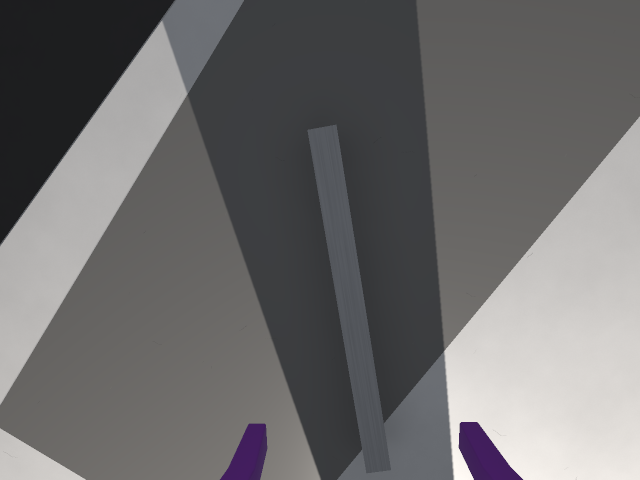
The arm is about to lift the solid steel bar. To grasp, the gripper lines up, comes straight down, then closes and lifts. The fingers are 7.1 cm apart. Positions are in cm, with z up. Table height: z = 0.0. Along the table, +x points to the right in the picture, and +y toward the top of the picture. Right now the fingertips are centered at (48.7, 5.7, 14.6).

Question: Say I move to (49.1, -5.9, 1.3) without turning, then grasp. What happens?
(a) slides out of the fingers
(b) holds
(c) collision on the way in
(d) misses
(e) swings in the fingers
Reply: e

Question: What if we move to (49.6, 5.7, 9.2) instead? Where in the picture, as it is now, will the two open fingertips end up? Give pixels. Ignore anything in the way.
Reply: (301, 364) and (439, 362)

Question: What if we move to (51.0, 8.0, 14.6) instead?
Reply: (329, 381) and (529, 379)

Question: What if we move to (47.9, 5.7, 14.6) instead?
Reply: (245, 436) and (437, 435)

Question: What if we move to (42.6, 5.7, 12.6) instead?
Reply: (133, 401) and (297, 399)

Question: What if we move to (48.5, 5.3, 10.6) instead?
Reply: (276, 384) and (424, 383)

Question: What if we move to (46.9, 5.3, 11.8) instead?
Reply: (237, 398) and (395, 397)

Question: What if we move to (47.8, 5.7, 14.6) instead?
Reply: (242, 436) and (433, 435)

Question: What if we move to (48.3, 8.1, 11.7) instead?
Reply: (267, 341) and (431, 339)
